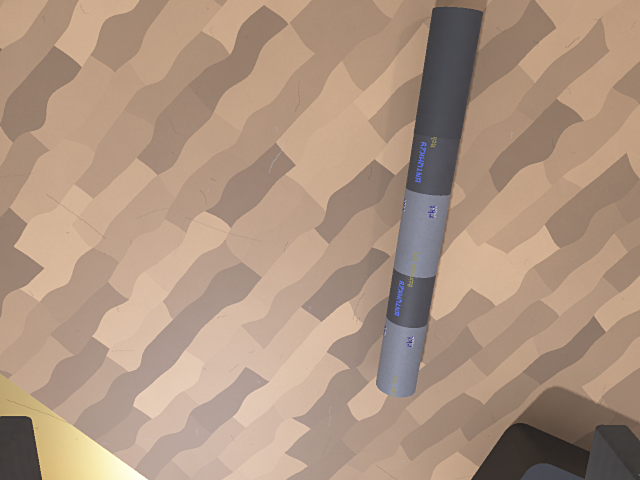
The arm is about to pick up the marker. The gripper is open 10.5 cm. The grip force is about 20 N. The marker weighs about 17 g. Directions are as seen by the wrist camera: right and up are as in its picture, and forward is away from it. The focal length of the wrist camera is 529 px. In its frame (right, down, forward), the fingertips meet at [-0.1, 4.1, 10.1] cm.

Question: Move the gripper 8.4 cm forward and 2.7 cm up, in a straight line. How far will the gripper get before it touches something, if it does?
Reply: All the way
